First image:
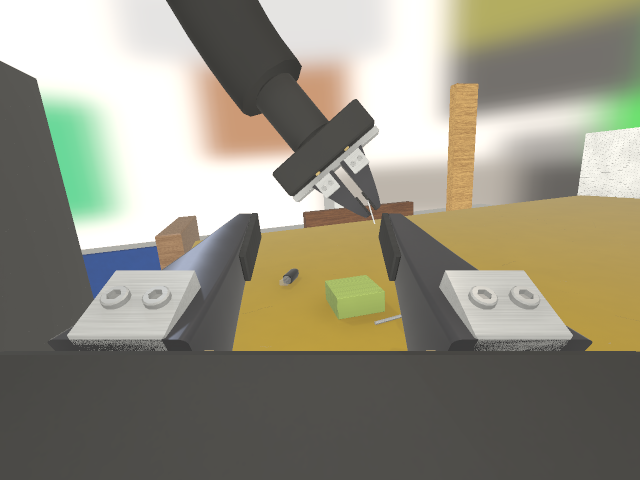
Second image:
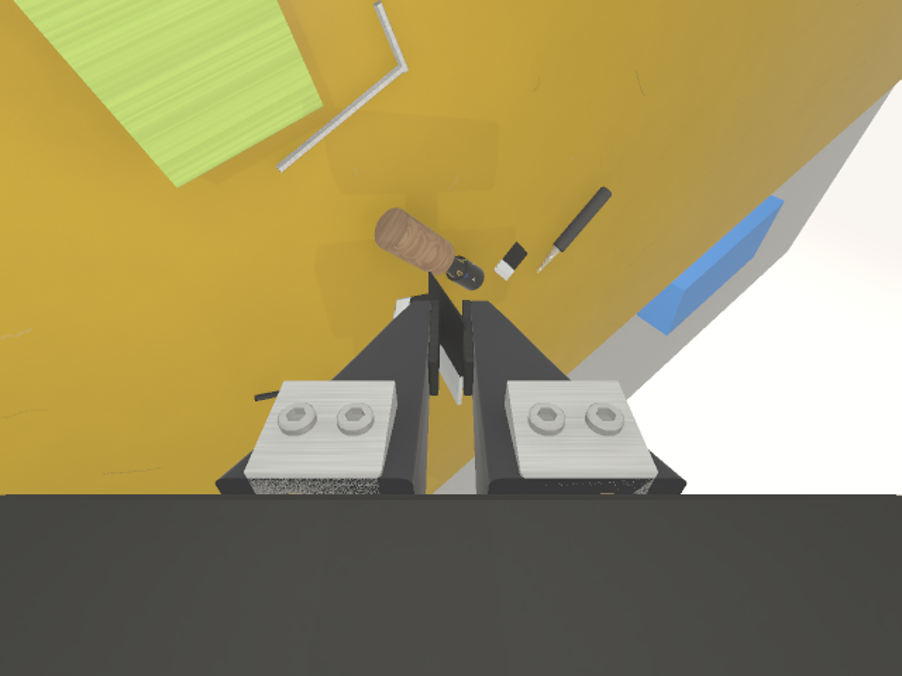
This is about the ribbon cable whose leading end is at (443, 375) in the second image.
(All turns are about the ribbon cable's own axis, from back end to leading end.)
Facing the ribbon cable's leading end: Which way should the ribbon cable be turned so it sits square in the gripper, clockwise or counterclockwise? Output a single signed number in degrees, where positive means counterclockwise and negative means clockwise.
22.2
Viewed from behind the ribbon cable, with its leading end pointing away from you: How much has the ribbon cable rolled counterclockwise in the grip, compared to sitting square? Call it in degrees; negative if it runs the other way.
22.2
